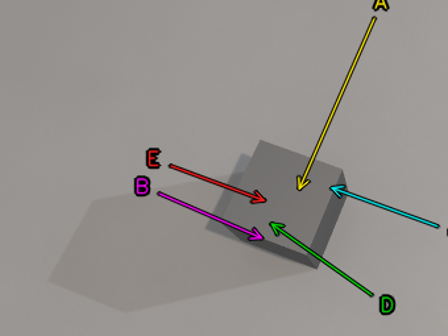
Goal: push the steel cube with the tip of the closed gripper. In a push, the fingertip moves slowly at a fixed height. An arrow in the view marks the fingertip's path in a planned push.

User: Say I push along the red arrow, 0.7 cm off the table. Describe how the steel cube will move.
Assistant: It slides along with almost no turn.
